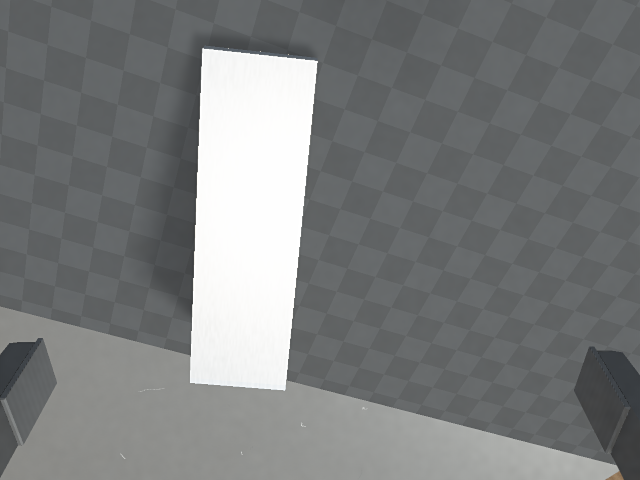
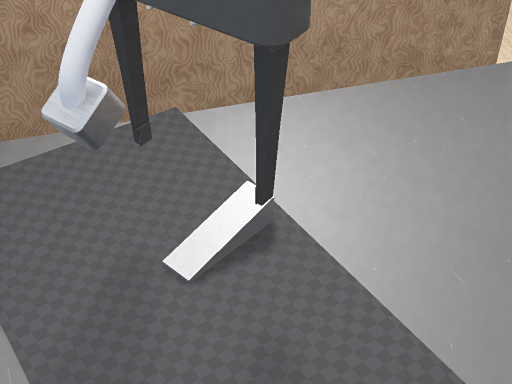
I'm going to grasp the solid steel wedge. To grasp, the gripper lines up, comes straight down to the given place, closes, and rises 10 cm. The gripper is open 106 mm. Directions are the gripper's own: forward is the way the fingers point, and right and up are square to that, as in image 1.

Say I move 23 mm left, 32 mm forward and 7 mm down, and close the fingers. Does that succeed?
No.

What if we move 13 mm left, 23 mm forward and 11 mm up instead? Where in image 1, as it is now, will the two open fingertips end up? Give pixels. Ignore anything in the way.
[23, 252] and [496, 259]

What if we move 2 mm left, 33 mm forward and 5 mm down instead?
[101, 285] and [519, 291]

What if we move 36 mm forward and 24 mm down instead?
[124, 334] and [508, 339]

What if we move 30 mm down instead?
[81, 458] and [546, 465]

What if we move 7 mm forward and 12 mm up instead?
[49, 291] and [583, 299]
